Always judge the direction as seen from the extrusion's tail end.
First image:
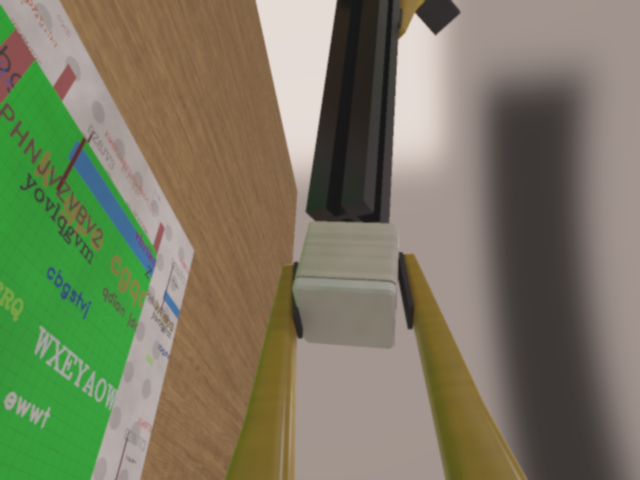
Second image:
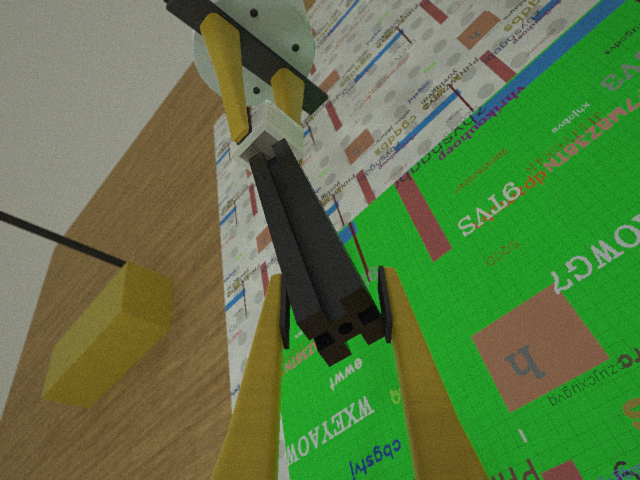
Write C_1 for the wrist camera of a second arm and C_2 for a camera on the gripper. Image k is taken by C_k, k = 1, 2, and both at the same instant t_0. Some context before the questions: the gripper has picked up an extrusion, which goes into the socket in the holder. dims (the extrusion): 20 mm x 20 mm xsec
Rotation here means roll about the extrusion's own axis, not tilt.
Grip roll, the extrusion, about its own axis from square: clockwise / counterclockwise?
counterclockwise
